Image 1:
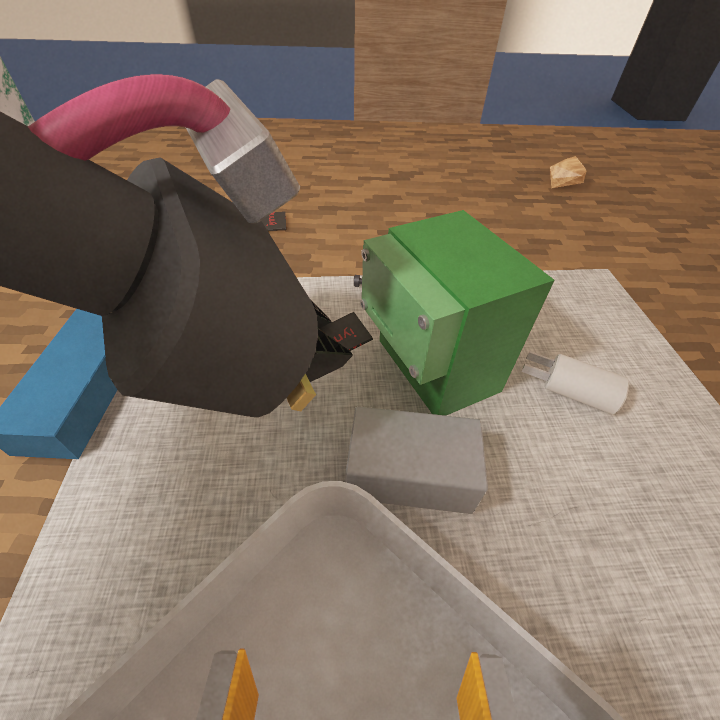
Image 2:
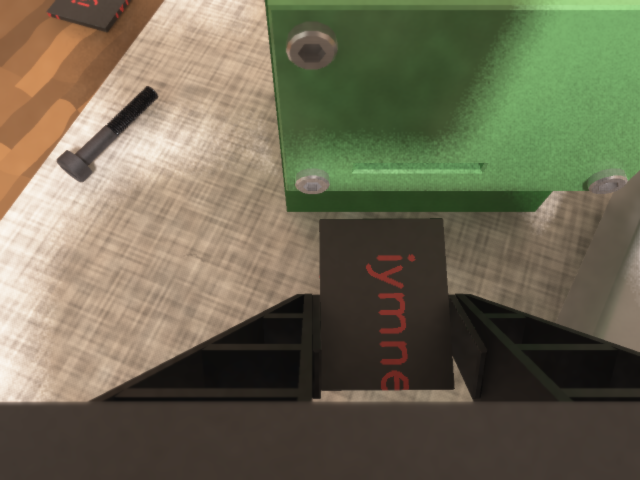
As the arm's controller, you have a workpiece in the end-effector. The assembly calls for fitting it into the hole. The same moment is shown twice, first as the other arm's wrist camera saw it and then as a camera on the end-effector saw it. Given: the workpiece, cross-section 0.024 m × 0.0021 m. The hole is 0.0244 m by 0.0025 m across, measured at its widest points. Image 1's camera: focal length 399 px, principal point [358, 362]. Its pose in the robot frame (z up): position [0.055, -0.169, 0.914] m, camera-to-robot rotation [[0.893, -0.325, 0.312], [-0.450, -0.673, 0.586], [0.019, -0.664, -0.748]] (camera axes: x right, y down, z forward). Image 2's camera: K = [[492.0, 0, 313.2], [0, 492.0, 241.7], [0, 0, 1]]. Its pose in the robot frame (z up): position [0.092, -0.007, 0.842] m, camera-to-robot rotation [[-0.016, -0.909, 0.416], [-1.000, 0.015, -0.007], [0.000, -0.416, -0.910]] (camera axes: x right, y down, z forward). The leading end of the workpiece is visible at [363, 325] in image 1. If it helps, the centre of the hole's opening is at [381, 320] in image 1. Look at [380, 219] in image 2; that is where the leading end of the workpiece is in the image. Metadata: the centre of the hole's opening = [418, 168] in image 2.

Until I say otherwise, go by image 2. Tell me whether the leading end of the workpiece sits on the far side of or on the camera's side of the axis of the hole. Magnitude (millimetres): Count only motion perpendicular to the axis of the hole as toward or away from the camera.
Far side, 4.7 mm

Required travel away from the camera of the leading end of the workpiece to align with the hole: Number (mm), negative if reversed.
-4.7

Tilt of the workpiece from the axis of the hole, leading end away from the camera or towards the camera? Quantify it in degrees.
Towards, 12°

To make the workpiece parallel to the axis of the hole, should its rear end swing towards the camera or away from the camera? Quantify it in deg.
Towards, 12°

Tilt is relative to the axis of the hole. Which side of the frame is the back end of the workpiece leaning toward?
Left
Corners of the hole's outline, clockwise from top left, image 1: [371, 306], [392, 333], [392, 336], [371, 309]
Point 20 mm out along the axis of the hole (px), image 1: [349, 331]
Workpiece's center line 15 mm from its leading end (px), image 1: [340, 336]
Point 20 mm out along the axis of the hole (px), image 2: [429, 265]
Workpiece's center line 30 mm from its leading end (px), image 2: [386, 378]
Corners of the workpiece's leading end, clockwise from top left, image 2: [319, 218], [443, 217], [440, 220], [319, 221]
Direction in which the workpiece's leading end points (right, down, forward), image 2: [-0.01, -0.98, 0.22]
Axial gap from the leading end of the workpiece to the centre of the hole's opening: 7.8 mm
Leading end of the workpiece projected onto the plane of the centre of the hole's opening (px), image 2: [378, 185]
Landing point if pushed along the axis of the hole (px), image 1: [375, 321]
